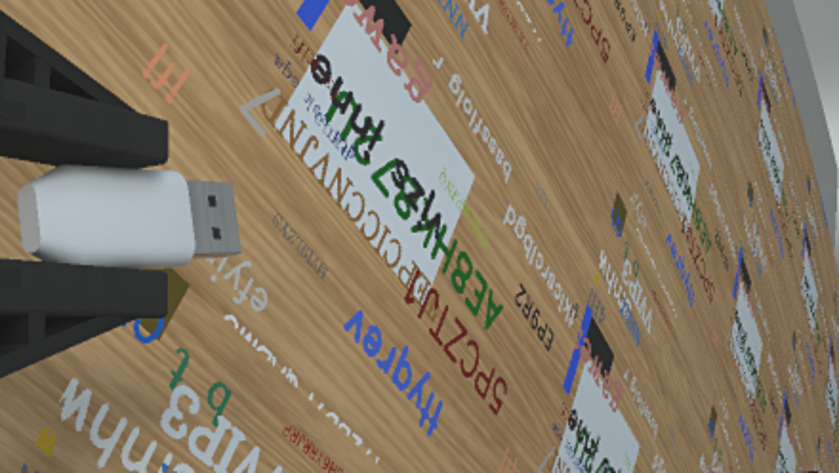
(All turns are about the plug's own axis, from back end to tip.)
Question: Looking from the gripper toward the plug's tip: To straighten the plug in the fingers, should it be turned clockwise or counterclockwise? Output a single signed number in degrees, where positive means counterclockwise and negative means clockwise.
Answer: -6
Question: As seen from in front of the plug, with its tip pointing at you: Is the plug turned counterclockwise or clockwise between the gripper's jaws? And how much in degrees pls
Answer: Clockwise, 6°
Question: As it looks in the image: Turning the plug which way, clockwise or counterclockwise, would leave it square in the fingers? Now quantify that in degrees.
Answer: Clockwise, 6°
